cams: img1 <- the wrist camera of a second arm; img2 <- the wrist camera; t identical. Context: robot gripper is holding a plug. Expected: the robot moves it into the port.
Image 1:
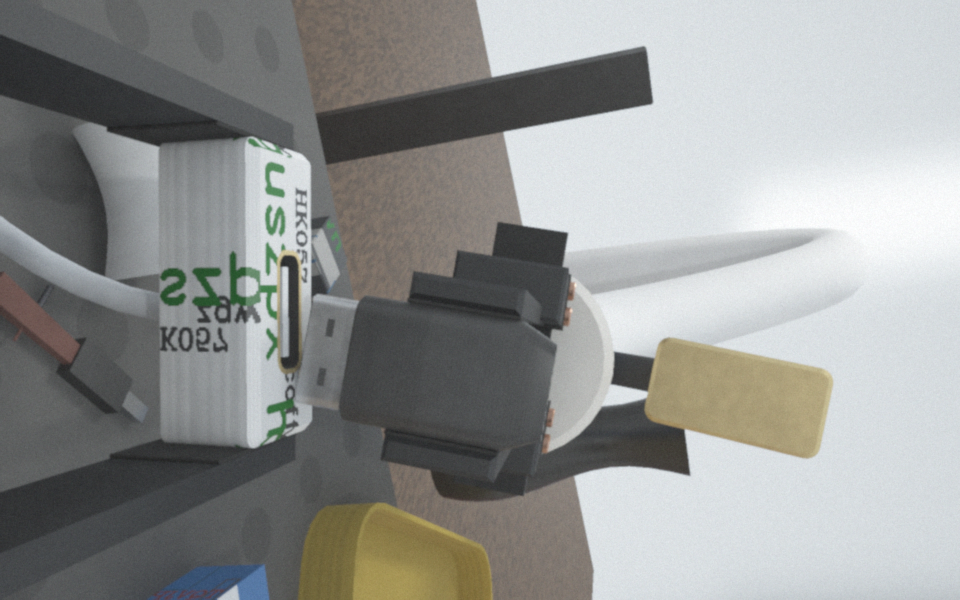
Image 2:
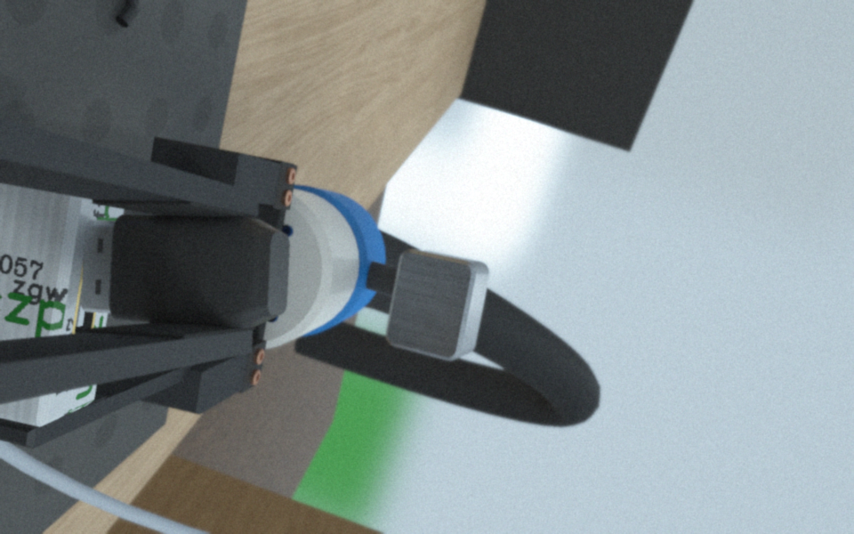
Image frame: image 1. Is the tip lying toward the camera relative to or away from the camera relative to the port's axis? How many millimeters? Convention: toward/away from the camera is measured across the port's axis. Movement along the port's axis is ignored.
away, 4 mm
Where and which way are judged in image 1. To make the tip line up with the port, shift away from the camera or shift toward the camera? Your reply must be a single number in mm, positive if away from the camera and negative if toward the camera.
-4
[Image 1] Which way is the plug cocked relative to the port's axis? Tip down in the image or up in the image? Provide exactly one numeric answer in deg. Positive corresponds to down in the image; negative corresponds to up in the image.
-9
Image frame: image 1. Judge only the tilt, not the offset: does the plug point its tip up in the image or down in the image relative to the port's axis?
up
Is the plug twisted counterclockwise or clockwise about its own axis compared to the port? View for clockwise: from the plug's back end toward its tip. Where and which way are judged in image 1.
clockwise
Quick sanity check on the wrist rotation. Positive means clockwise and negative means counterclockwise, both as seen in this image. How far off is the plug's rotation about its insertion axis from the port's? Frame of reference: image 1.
4°
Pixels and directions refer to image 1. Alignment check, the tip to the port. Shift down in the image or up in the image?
up
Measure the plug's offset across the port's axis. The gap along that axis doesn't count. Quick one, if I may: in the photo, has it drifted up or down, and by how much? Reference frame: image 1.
Down, 6 mm
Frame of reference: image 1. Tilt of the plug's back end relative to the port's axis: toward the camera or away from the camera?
away
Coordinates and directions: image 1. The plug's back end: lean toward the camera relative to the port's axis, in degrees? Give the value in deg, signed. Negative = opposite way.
-9
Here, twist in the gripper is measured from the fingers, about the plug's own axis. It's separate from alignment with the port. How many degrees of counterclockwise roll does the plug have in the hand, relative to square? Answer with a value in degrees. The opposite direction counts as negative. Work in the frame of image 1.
0
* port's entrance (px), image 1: (289, 311)
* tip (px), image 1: (309, 348)
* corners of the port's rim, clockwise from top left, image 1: (279, 254), (298, 255), (299, 366), (280, 370)
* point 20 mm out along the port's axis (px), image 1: (398, 312)
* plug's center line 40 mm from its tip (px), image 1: (536, 389)
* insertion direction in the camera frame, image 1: [-0.96, 0.00, 0.27]
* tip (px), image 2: (92, 266)
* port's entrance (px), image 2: (88, 292)
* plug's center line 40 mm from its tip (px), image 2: (268, 273)
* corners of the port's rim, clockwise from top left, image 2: (86, 248), (103, 247), (90, 333), (73, 338)
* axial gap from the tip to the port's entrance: 2 mm
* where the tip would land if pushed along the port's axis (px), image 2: (84, 264)
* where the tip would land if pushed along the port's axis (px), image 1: (299, 347)
